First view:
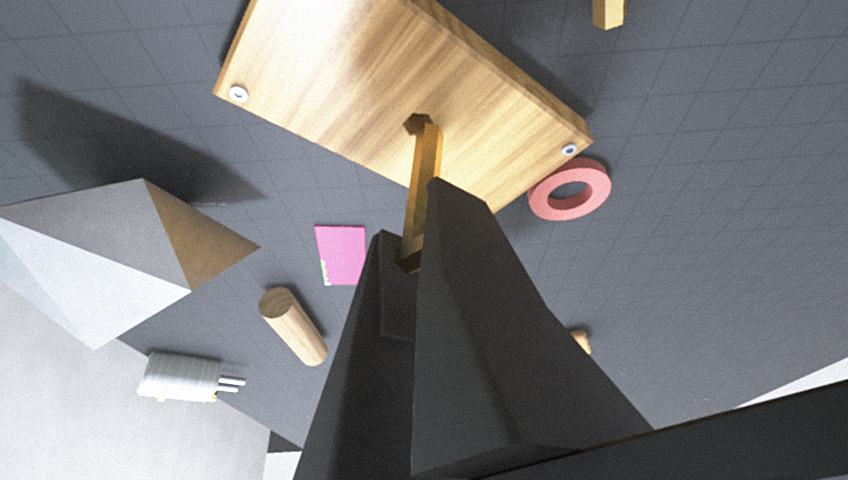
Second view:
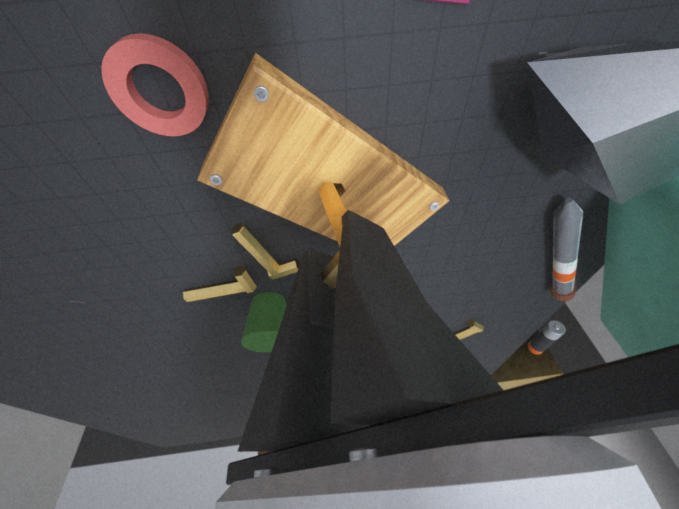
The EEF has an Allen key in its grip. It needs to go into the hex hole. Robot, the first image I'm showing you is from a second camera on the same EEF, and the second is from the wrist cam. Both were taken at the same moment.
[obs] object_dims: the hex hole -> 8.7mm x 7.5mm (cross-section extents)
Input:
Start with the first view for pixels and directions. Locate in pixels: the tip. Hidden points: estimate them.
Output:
(430, 131)

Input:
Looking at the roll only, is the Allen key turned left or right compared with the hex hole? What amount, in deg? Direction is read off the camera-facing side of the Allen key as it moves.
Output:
0°

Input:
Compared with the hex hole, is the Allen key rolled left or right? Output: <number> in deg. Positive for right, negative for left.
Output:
0

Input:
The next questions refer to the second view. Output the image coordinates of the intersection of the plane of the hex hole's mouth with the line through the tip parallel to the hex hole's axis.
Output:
(326, 188)

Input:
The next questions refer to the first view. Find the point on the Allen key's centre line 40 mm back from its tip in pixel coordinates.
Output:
(416, 257)

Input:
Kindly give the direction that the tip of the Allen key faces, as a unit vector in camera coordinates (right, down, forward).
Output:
[0.10, -0.88, 0.47]

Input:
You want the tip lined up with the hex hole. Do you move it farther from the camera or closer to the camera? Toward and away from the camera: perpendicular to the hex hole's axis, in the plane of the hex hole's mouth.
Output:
Closer

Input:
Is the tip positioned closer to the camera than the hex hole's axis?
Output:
No

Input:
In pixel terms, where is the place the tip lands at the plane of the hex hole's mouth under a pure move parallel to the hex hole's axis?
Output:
(430, 129)

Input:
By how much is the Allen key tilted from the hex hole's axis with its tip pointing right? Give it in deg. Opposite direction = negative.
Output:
8

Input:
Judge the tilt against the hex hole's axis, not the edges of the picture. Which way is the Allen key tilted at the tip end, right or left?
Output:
Right

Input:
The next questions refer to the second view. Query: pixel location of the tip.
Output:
(327, 189)

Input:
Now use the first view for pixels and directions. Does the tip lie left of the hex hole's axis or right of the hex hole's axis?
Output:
Right

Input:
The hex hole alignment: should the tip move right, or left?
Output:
Left

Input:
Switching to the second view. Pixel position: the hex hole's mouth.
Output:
(335, 191)

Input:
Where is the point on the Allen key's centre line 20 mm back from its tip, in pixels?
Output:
(339, 217)

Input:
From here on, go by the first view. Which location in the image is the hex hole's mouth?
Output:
(418, 125)

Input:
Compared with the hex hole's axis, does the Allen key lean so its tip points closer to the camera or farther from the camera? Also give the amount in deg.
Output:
Closer, 6°

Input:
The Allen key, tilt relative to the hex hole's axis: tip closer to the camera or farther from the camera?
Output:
Closer

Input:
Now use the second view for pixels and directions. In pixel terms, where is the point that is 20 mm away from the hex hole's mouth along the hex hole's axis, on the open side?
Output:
(340, 224)

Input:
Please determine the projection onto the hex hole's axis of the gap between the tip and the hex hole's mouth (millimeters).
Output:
0.8 mm

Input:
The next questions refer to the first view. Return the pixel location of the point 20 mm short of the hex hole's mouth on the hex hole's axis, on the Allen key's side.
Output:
(421, 177)

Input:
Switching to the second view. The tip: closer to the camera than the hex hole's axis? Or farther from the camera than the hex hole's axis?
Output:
Closer
